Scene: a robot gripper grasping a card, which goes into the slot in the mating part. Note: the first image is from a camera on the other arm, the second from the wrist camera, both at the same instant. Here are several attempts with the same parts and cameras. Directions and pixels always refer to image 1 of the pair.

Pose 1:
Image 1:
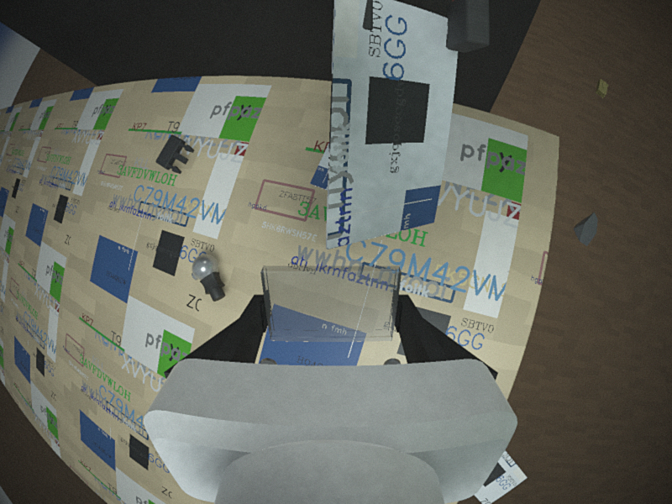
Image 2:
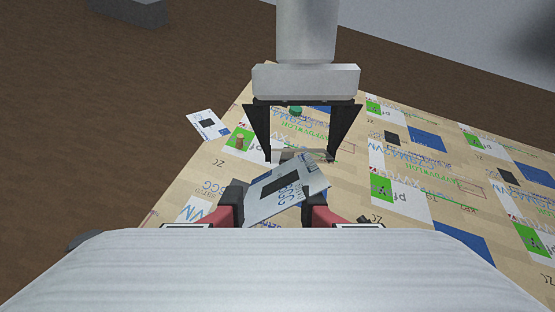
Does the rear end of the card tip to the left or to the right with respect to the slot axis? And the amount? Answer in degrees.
right, 2 deg

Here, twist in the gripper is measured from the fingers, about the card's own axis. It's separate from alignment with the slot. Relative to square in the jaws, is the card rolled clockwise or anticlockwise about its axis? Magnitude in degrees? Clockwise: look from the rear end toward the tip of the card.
anticlockwise, 30 deg

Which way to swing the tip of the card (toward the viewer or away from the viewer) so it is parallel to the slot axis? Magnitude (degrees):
toward, 4 deg
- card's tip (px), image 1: [386, 234]
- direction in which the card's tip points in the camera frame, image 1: [-0.04, 0.86, 0.51]

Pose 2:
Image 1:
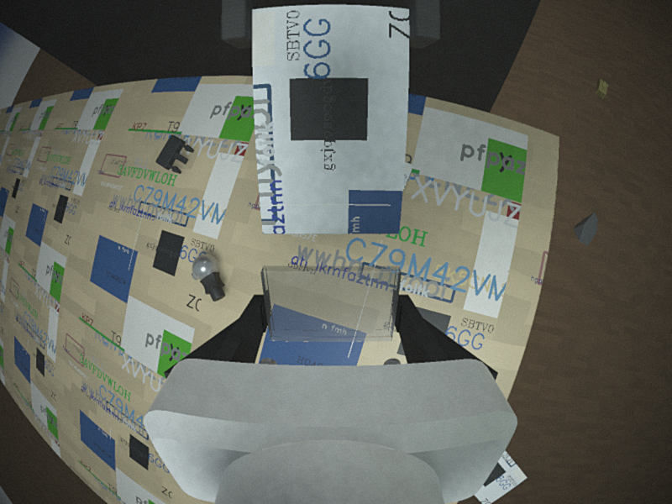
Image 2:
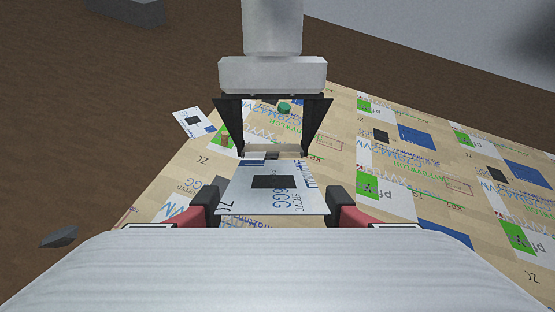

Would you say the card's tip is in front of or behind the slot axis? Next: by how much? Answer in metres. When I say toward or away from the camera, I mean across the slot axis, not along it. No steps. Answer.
0.000 m

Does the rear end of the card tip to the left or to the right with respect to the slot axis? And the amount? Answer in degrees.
0 deg

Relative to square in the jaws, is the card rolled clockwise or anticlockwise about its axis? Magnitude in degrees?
0 deg

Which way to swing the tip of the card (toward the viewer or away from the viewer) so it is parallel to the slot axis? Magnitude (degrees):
0 deg
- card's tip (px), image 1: [330, 233]
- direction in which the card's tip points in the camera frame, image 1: [0.00, 0.89, 0.45]

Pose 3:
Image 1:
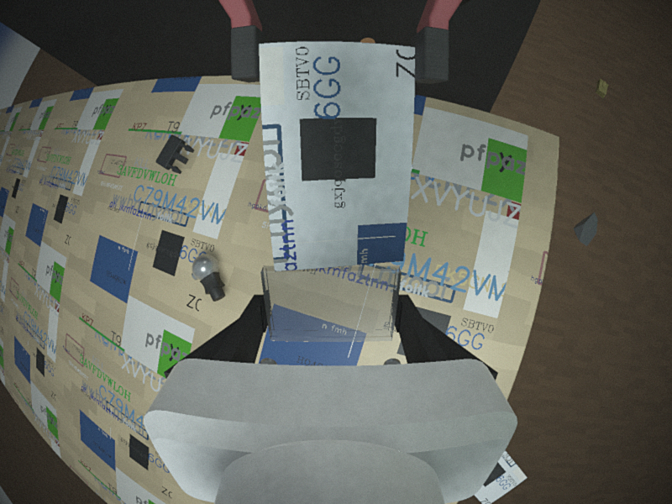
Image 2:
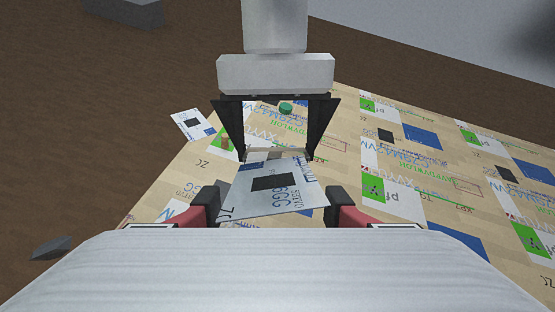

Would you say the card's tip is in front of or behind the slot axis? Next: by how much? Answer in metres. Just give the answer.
in front, 0.001 m

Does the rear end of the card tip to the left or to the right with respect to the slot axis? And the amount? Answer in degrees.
left, 1 deg

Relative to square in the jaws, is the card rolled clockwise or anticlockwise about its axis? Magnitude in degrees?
anticlockwise, 9 deg

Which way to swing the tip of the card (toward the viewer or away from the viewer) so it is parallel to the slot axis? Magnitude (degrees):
0 deg
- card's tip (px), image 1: [340, 266]
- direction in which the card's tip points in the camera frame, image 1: [0.01, 0.89, 0.45]

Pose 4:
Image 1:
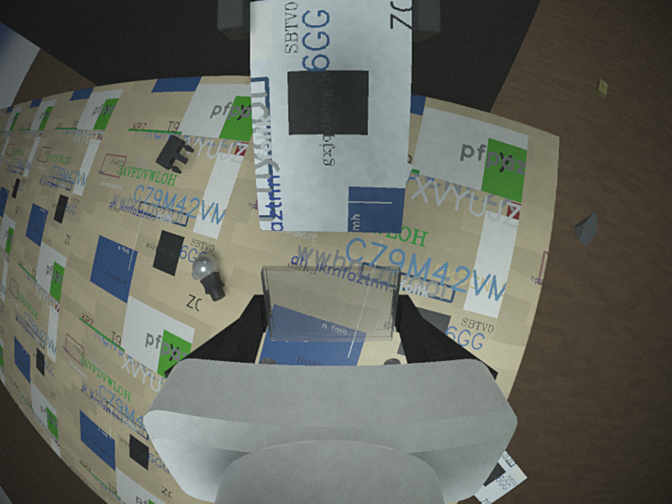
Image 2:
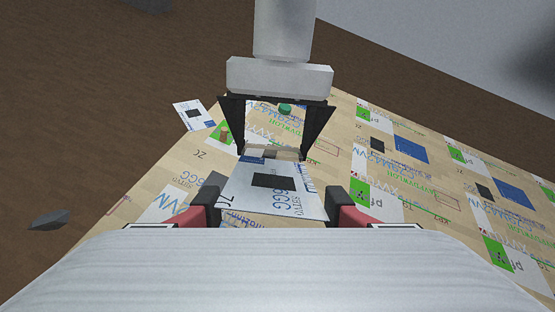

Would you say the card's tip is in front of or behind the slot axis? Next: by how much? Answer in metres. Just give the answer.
in front, 0.003 m

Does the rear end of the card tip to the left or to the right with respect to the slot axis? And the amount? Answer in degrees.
0 deg

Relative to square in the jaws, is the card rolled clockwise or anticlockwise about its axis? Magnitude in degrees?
clockwise, 8 deg

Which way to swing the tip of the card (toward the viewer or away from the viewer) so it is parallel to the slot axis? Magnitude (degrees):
0 deg
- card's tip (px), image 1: [330, 231]
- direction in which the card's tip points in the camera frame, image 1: [0.00, 0.89, 0.45]

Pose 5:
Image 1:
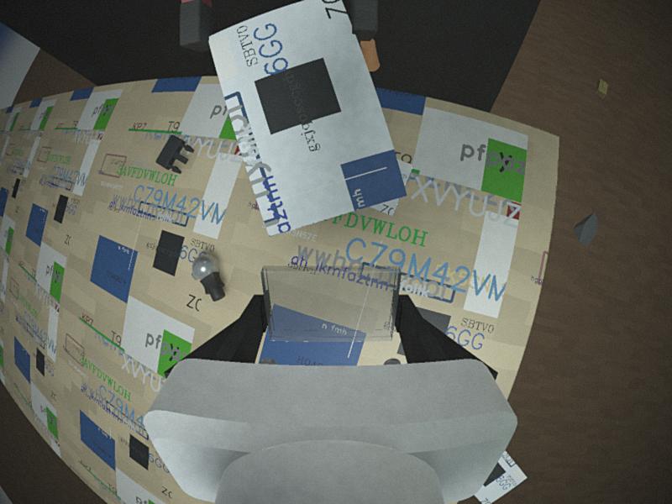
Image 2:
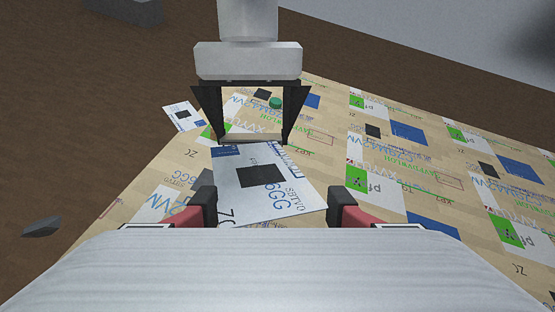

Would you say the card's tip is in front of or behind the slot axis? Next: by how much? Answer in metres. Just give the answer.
in front, 0.004 m

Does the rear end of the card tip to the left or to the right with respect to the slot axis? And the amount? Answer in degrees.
left, 17 deg

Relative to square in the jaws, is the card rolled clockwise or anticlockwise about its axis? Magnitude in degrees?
clockwise, 2 deg

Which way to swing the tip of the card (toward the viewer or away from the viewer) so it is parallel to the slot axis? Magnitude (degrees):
away, 12 deg
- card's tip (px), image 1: [337, 216]
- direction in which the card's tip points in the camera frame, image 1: [0.30, 0.92, 0.24]

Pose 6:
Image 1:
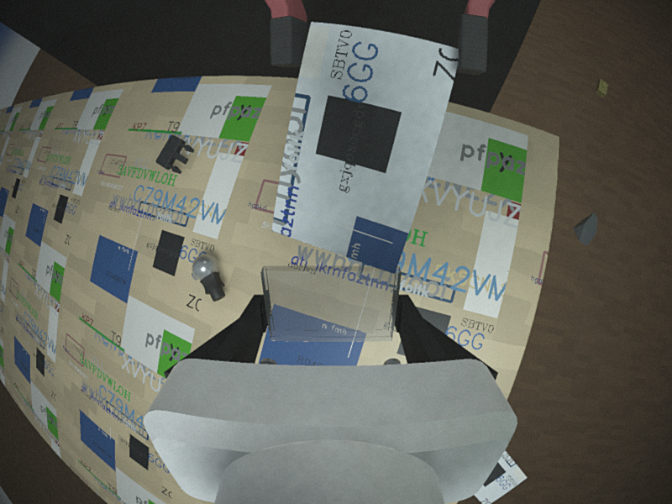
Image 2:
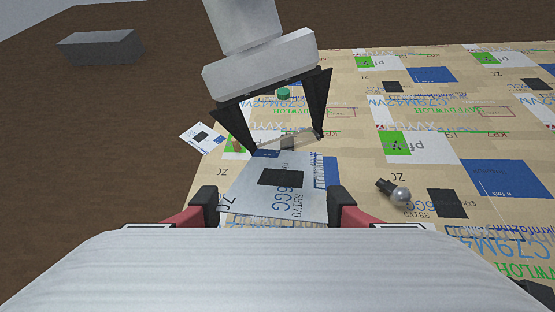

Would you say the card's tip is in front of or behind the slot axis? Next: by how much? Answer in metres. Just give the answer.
0.000 m

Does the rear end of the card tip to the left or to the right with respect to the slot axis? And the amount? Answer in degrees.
right, 12 deg

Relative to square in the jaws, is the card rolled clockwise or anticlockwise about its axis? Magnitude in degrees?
0 deg

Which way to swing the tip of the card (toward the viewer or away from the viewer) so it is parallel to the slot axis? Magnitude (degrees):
0 deg
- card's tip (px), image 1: [330, 251]
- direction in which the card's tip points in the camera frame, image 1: [-0.21, 0.87, 0.44]
